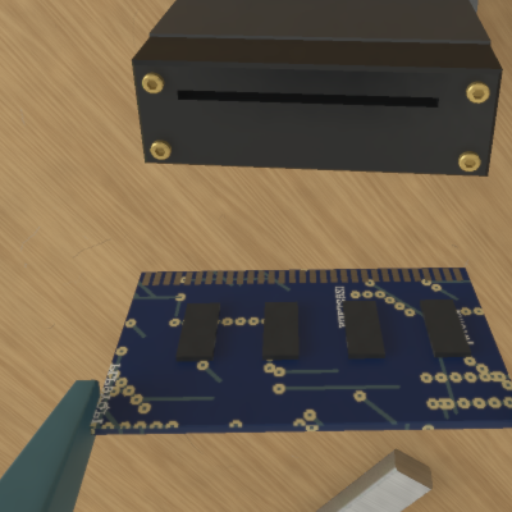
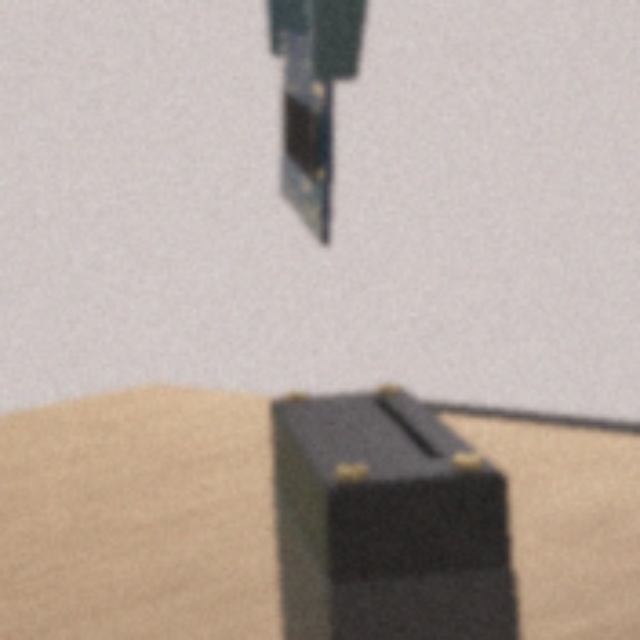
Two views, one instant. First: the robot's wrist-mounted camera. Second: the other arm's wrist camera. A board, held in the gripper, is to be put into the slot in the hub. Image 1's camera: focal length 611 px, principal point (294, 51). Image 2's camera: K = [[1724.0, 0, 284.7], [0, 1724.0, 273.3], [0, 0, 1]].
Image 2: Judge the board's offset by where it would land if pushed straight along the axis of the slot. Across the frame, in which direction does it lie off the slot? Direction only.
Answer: left

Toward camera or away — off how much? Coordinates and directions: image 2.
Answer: 5 mm toward the camera.

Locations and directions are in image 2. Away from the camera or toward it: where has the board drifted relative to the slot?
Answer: Toward it

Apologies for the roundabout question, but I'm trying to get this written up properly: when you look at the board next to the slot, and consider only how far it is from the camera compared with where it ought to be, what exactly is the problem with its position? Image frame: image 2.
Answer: It's too close to the camera

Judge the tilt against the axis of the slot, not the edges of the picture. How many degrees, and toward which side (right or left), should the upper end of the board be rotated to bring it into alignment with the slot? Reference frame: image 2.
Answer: 5° to the left

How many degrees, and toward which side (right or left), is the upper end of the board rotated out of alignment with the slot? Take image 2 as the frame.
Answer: 5° to the right

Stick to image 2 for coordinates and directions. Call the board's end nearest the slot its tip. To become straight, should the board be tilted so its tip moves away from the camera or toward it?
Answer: It should be tilted so its tip moves toward the camera.
